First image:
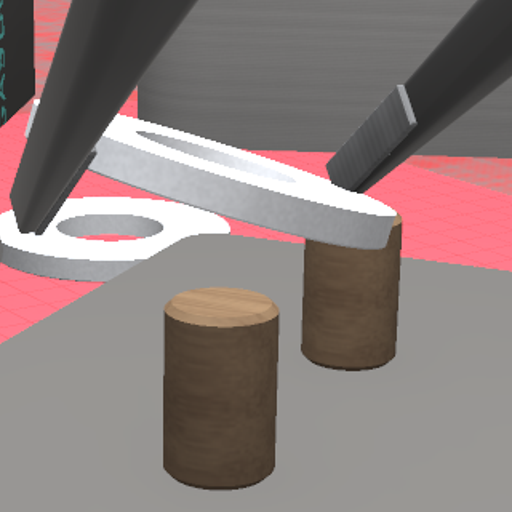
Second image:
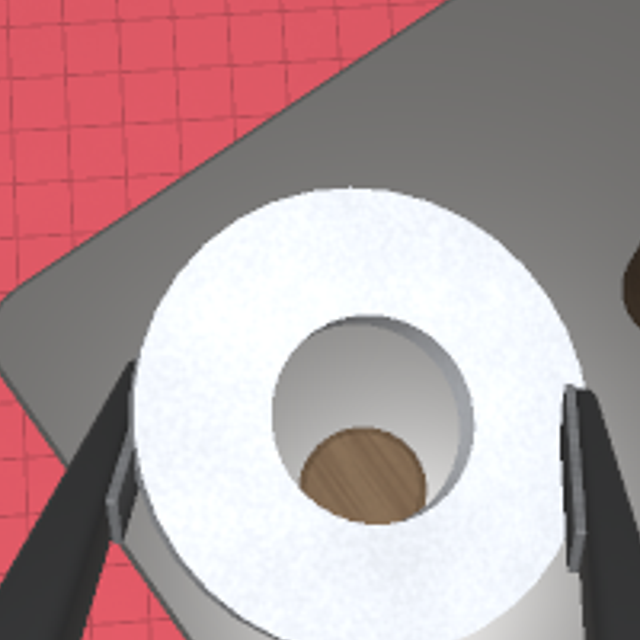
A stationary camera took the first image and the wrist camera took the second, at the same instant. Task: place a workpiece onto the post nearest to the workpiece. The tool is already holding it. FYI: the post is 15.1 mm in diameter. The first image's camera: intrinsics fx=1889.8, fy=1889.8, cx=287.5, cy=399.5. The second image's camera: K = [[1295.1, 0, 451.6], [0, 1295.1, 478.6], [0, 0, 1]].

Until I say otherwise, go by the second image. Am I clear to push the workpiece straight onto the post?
Not yet. Swing the workpiece's rear end 18° left, pivoting on its bottom. Shift the workpiece 5.1 mm down in the image. Then slide it straight on.
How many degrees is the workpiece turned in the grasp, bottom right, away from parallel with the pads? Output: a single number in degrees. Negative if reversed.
-18
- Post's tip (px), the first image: (221, 301)
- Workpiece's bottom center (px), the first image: (206, 190)
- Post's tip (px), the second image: (362, 489)
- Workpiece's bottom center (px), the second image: (363, 425)
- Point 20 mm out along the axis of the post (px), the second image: (357, 463)
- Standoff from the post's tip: 13.7 mm
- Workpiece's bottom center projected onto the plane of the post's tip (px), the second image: (366, 446)
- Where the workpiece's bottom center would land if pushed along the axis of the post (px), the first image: (204, 291)
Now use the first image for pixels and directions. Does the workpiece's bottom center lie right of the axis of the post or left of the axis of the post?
Left
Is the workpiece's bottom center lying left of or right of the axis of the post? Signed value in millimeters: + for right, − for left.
-2.3
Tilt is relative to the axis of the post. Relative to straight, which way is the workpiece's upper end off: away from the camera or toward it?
Its upper end is off away from the camera.
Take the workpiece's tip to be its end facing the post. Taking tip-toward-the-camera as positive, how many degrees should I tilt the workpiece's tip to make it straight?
-8 degrees
